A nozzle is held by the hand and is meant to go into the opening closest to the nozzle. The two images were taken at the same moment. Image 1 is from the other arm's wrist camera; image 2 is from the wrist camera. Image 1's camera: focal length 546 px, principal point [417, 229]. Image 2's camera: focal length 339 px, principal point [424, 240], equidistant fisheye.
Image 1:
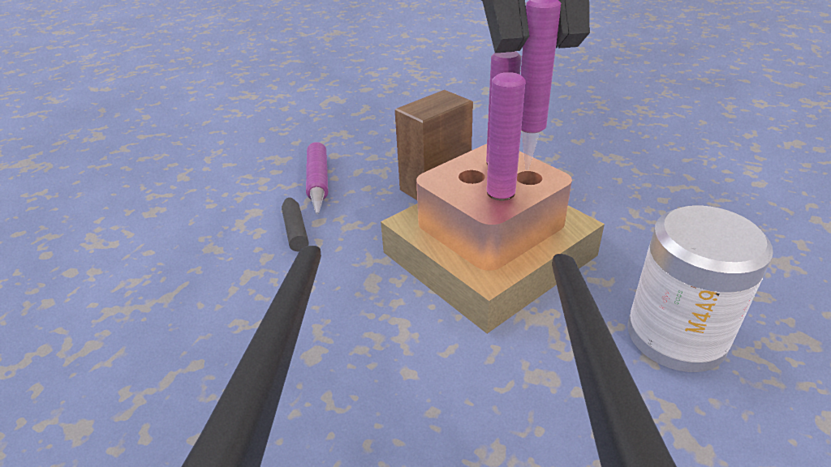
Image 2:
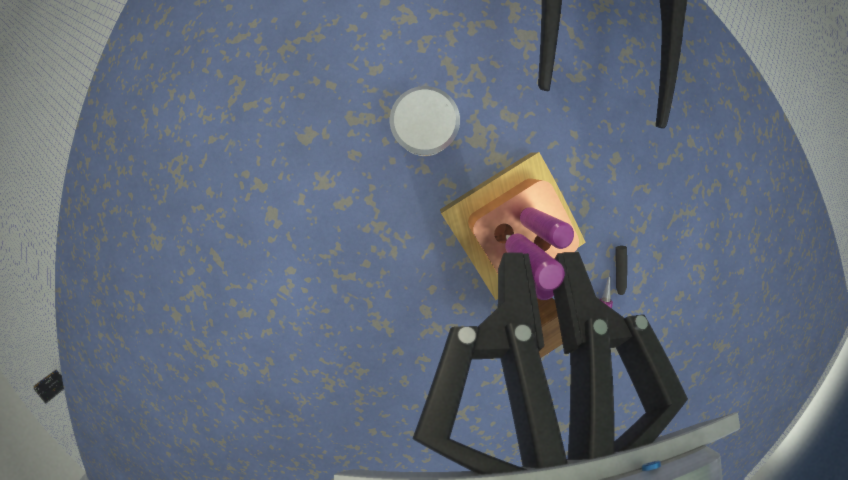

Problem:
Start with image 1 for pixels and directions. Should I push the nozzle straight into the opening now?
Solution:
Yes. It's lined up and straight, so guide it straight in.
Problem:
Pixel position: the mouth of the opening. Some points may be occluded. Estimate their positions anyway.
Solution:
[528, 177]
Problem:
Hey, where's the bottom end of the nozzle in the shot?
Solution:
[527, 169]
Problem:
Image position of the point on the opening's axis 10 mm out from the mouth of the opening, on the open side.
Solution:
[531, 152]
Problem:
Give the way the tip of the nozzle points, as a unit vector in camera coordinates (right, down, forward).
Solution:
[0.03, 0.80, 0.60]
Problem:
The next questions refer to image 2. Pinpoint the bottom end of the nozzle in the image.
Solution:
[507, 236]
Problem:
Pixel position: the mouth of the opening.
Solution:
[504, 233]
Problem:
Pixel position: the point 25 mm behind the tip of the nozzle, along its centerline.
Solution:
[522, 250]
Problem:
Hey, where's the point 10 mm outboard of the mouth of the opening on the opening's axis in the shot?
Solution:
[509, 238]
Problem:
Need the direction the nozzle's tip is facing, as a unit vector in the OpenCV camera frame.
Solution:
[0.00, -0.22, 0.97]
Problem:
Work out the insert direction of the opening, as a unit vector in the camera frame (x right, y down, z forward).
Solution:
[0.00, -0.23, 0.97]
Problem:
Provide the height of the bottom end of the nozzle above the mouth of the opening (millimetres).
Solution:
3 mm
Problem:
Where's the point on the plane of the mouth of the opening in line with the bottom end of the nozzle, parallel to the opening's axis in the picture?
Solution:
[505, 234]
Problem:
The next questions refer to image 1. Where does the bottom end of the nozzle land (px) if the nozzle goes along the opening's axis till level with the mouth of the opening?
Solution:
[526, 177]
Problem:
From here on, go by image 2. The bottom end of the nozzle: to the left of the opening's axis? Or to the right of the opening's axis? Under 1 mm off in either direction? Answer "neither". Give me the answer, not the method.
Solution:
neither
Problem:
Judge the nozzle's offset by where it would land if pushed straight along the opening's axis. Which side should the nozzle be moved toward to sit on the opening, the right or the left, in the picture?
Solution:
left
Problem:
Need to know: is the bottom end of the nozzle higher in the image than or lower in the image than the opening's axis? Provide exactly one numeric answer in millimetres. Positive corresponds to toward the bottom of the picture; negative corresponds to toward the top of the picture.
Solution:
1
